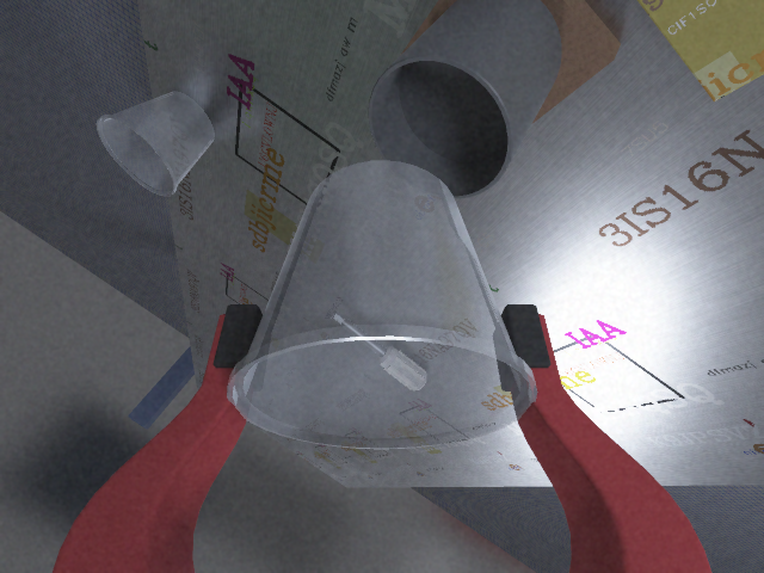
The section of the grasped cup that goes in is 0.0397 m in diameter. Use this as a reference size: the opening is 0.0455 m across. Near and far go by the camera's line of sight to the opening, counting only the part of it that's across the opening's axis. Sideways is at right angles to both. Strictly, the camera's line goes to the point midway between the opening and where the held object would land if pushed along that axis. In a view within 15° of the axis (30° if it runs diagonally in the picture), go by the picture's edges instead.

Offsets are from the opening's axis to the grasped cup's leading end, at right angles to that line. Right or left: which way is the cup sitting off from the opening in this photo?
right
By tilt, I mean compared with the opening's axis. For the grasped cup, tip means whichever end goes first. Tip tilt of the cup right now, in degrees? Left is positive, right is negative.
+25°
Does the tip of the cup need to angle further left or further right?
Further right
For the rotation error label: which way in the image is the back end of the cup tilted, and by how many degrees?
Right, 25°
